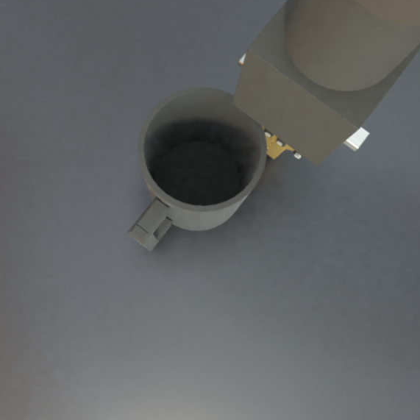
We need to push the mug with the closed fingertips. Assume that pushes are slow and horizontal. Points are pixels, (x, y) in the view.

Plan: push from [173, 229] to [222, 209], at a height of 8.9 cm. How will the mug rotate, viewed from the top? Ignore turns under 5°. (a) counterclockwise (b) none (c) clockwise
a
